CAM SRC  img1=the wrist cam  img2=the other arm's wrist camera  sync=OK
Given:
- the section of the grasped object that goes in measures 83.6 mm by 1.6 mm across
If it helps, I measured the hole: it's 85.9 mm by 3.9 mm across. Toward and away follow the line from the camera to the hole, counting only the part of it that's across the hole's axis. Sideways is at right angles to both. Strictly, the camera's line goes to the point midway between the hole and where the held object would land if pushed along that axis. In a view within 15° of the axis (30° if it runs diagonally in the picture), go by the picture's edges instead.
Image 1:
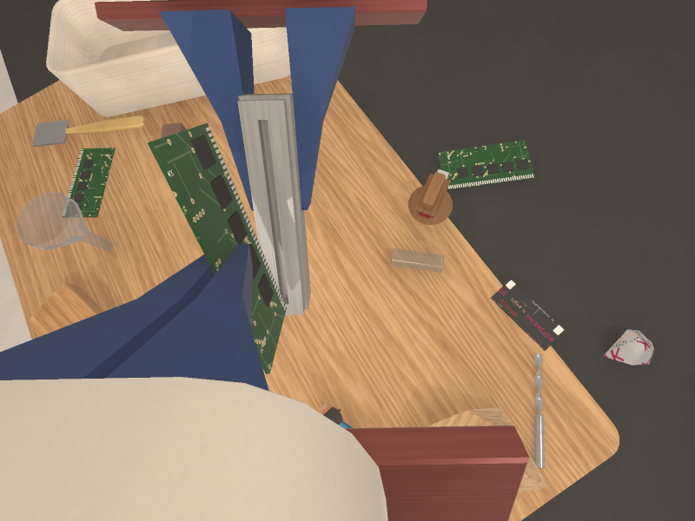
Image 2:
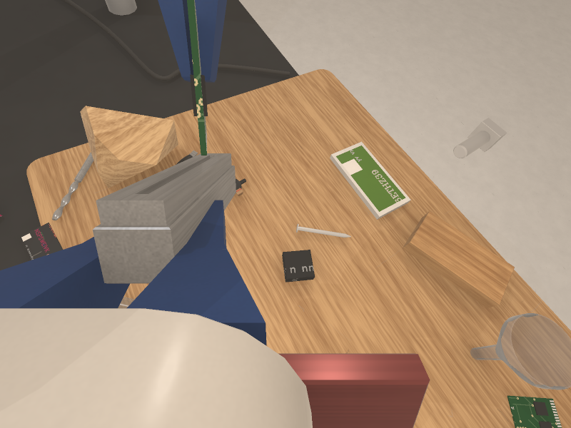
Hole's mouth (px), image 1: [275, 223]
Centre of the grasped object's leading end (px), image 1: [250, 227]
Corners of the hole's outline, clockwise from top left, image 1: [257, 119], [267, 119], [289, 304], [281, 304]
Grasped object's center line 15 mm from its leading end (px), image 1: [240, 242]
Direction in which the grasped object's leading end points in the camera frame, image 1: [0.00, -0.46, 0.89]
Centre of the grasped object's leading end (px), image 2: [204, 142]
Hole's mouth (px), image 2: [189, 168]
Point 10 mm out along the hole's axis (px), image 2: [186, 143]
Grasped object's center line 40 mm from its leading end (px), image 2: [195, 27]
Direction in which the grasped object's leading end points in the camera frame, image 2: [0.00, 0.95, 0.32]
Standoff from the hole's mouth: 10.6 mm
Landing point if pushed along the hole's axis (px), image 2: [207, 169]
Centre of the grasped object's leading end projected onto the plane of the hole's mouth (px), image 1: [256, 218]

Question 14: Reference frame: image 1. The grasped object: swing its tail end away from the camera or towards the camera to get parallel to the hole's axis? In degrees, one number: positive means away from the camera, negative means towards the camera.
0

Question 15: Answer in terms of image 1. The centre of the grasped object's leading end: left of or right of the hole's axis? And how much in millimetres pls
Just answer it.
Left, 8.3 mm

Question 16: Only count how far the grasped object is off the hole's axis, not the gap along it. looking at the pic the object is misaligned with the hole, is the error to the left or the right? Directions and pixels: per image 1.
to the left

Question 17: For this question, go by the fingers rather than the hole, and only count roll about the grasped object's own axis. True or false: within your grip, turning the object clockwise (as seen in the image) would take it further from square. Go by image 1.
False

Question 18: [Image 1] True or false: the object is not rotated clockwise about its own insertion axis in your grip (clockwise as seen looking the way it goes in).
True

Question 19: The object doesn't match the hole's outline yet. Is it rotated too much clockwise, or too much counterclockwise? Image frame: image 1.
It's rotated too much counterclockwise.

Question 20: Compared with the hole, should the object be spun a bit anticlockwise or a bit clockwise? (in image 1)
clockwise

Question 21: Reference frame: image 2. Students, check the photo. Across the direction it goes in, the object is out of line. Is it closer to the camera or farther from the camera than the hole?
Closer

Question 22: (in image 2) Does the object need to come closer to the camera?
No.
